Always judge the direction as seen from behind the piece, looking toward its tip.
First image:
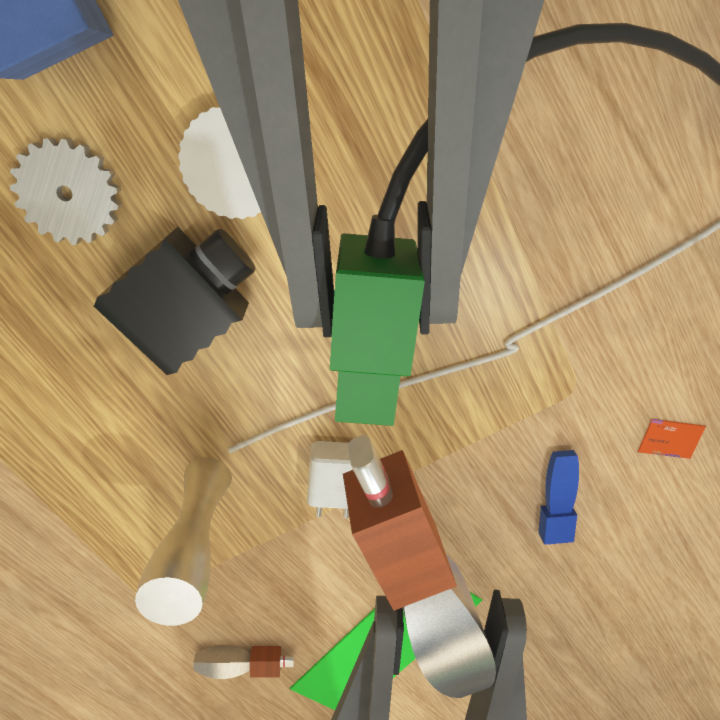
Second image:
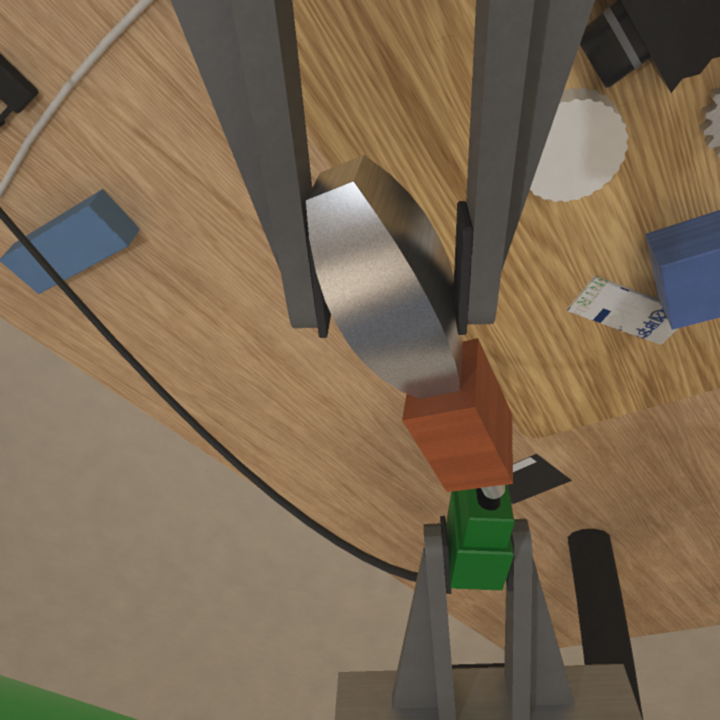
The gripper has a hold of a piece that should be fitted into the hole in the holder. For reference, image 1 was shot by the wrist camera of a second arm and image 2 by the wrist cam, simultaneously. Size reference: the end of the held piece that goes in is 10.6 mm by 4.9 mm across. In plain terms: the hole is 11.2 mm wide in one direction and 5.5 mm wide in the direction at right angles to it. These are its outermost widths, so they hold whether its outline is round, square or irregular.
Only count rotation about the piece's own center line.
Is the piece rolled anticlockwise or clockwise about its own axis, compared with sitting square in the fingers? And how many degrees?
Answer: 8.4° clockwise
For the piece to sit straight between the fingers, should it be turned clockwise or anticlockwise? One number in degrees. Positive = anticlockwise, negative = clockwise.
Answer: 8.4
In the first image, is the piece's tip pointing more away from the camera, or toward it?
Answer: Toward
